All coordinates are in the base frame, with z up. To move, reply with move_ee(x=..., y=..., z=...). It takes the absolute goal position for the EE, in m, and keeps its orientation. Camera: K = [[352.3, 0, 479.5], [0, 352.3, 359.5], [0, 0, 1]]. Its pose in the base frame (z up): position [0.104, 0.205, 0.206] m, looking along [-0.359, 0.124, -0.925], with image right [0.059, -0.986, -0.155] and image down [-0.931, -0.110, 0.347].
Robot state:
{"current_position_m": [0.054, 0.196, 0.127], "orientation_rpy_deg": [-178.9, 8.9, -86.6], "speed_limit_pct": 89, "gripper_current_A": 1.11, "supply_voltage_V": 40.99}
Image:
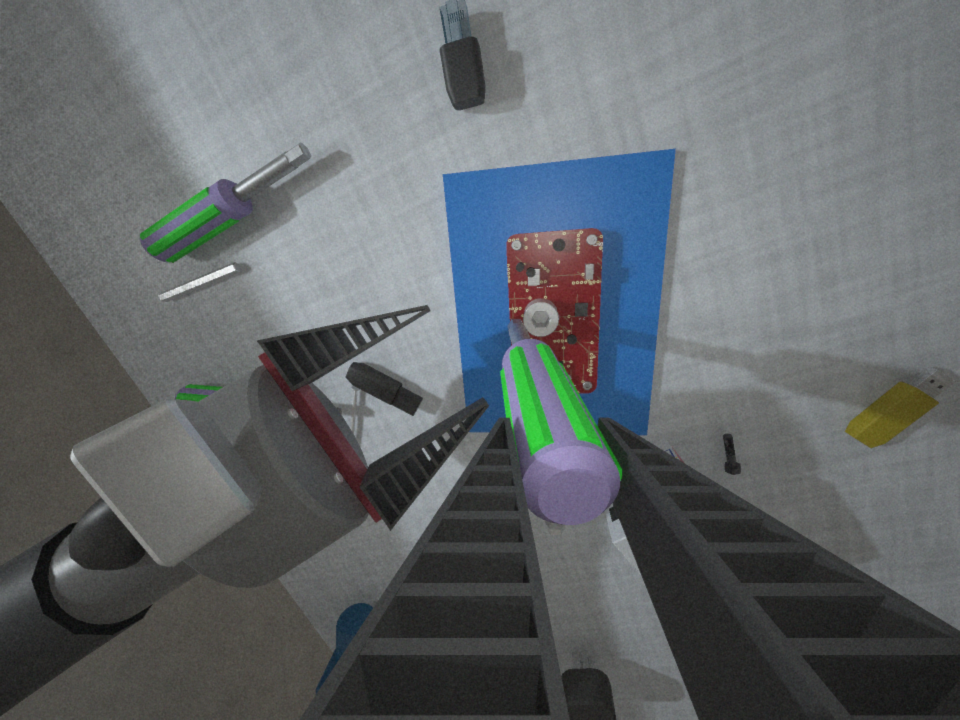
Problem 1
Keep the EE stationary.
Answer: move_ee(x=0.054, y=0.196, z=0.127)

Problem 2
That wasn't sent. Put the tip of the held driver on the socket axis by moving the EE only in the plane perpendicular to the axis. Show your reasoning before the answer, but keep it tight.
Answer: Now at [0.054, 0.196, 0.127]
Move by [0.003, -0.012, 0.000]
x: 0.054 + 0.003 = 0.057
y: 0.196 - 0.012 = 0.184
z: 0.127 + 0.000 = 0.127
So: move_ee(x=0.057, y=0.184, z=0.127)
